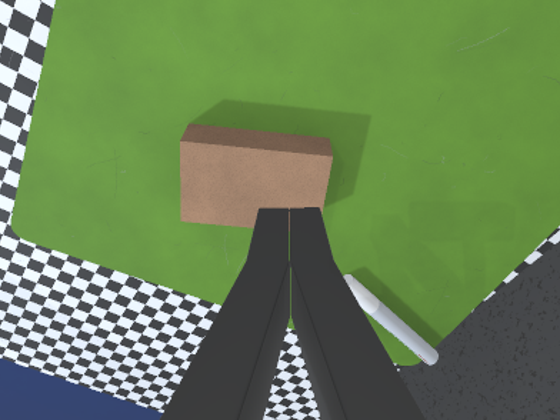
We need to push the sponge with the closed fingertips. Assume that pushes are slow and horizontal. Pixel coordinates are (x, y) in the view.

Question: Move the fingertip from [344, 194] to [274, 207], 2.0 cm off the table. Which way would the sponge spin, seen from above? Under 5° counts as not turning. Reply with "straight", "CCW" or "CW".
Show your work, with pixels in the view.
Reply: In the view, it goes mostly left.
The center of mass is at [254, 179].
The push's line passes below the center of mass.
Pushing left, below the center of mass, turns it clockwise.
Answer: CW
